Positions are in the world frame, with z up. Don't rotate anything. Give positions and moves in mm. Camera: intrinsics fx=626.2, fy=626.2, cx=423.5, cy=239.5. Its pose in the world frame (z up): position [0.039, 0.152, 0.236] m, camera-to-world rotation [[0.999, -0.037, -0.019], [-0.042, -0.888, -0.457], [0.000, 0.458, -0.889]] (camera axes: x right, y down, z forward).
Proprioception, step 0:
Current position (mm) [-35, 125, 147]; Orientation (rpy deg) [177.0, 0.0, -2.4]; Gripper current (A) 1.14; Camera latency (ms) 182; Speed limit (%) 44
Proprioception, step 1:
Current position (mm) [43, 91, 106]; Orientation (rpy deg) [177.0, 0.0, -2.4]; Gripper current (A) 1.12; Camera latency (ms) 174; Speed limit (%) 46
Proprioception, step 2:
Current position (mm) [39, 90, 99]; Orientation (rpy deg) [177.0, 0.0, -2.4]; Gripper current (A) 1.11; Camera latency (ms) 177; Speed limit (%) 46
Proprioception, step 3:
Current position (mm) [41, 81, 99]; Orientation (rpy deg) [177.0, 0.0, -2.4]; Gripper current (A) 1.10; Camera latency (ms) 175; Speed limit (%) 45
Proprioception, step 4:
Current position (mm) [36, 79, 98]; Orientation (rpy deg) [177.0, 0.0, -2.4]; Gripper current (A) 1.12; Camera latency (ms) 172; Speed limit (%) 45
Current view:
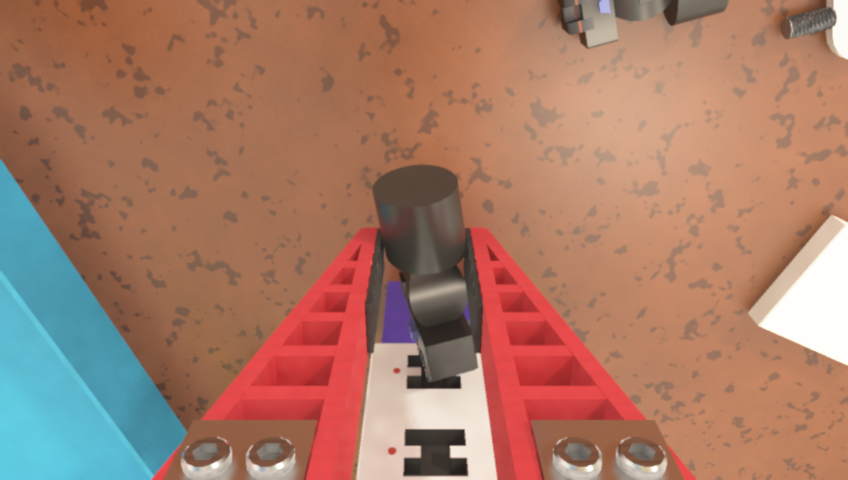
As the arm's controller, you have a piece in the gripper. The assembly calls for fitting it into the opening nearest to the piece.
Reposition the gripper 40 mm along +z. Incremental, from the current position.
[0, 0, 40]
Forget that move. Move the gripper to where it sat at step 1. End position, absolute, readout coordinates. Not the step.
[43, 91, 106]
